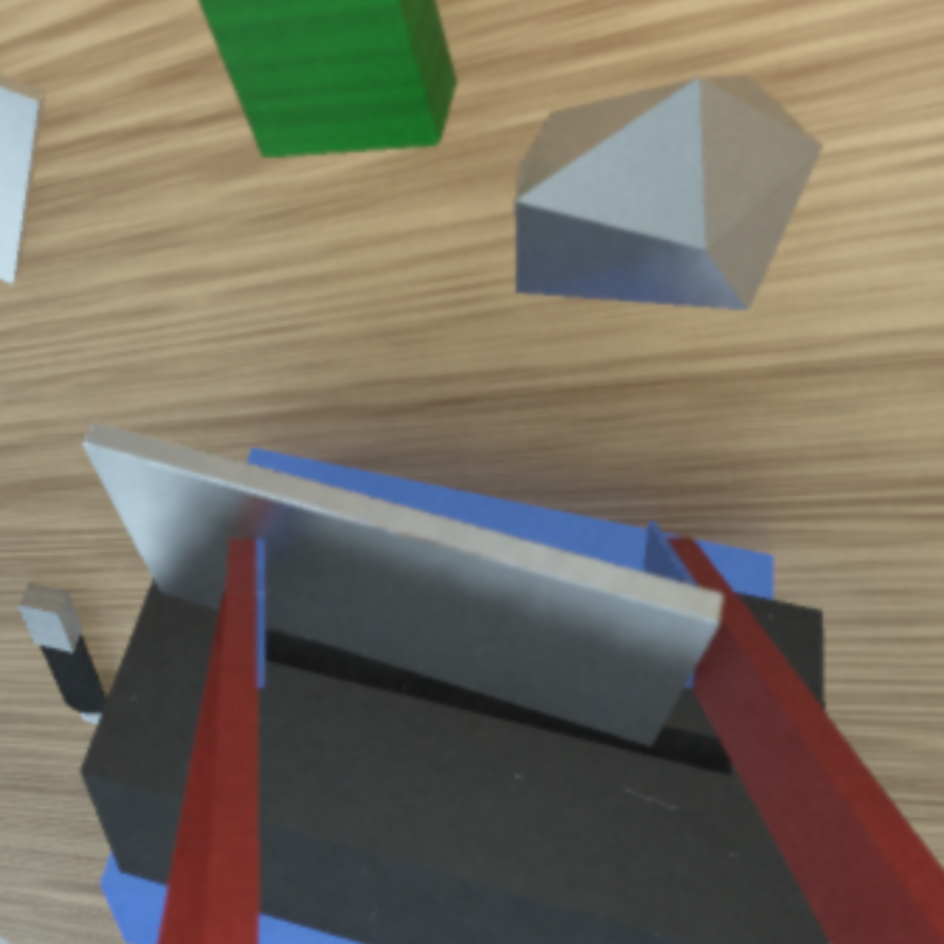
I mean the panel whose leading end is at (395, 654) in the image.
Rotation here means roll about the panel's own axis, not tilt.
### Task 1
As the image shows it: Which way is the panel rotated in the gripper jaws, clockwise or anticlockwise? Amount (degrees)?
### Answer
clockwise, 20°

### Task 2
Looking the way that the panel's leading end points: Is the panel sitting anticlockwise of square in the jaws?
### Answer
no

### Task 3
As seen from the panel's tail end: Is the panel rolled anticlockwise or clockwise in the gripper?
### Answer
clockwise

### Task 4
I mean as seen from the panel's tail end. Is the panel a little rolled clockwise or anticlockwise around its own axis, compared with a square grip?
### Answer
clockwise
